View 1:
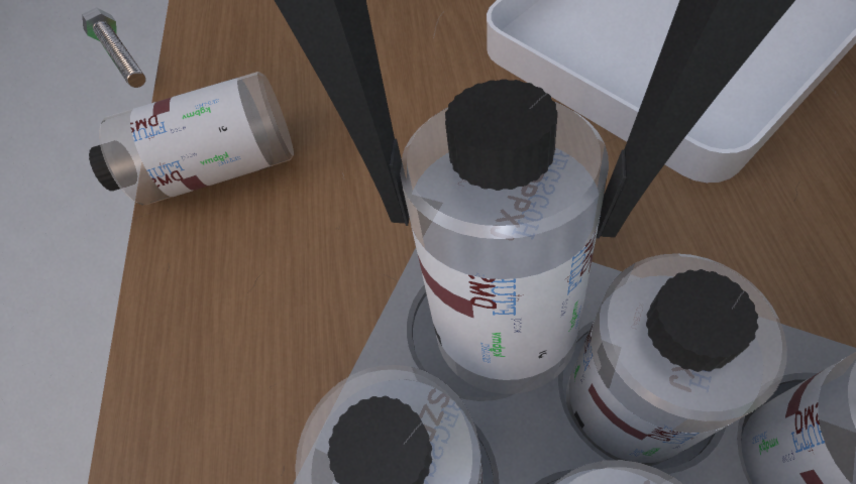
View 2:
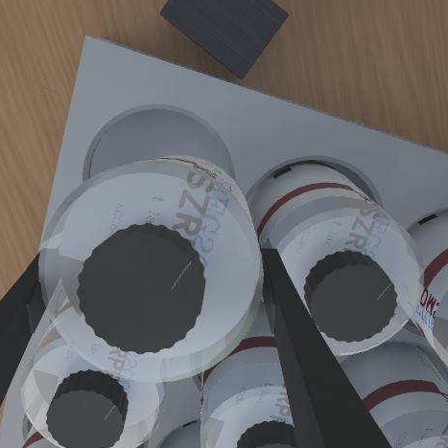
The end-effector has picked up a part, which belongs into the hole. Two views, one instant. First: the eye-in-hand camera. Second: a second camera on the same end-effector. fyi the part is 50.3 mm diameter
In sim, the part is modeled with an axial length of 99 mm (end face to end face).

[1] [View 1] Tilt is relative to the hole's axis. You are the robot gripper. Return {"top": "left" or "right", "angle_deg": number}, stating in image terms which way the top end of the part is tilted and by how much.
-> {"top": "left", "angle_deg": 2}
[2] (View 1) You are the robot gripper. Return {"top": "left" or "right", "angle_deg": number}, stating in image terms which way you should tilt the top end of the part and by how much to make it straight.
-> {"top": "right", "angle_deg": 2}
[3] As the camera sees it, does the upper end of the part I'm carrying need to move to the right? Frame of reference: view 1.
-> Yes
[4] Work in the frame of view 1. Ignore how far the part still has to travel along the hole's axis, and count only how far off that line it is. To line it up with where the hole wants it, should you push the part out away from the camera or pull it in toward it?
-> Push out
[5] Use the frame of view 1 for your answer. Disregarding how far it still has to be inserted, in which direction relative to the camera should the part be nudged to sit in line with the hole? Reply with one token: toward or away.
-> away
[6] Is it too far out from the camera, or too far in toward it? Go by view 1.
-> Too far in toward the camera, 10.6 mm.
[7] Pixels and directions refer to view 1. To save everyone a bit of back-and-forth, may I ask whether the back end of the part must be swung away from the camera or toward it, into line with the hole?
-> Toward
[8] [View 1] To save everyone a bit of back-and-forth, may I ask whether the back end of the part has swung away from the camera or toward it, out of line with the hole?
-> Away
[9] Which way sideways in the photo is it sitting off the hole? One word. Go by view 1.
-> right
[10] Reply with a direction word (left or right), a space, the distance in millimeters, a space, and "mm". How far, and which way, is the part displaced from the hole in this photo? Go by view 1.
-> right 9.6 mm
